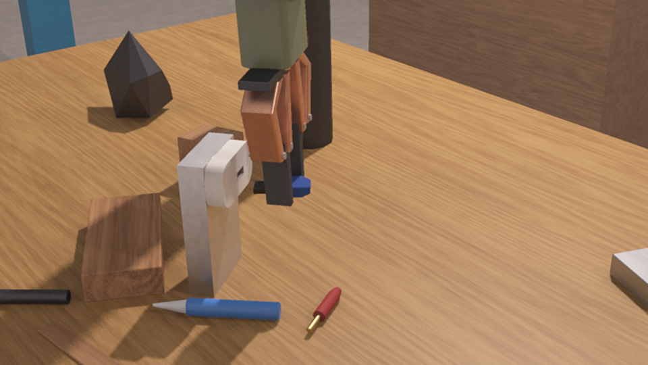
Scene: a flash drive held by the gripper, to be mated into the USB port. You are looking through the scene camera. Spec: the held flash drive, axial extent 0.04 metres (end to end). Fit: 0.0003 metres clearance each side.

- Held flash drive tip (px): (254,187)
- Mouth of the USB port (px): (240,173)
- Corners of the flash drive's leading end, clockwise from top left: (254,180), (255,186), (253,194), (253,188)
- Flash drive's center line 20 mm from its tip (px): (282,186)
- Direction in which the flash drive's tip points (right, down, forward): [-1.00, 0.02, 0.04]
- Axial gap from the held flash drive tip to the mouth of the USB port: 11.6 mm
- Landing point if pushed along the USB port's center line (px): (238,185)
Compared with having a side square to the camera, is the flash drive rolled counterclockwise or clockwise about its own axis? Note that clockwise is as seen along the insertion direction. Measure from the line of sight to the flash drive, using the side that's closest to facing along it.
Counterclockwise
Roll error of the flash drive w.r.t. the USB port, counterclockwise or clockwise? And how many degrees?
Can't tell exactly from this view: somewhere between 19.0° clockwise and 9.0° counterclockwise. A closer look or another angle would help.
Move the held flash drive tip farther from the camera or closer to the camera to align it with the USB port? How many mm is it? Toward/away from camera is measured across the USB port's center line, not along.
1.2 mm farther
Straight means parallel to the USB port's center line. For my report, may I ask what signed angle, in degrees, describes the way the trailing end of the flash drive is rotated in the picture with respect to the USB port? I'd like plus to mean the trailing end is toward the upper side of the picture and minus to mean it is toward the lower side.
+6.5°
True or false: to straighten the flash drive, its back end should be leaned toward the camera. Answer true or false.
true
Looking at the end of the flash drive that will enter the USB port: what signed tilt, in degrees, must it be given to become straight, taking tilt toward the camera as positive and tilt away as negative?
-11.7°
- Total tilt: 13.4°
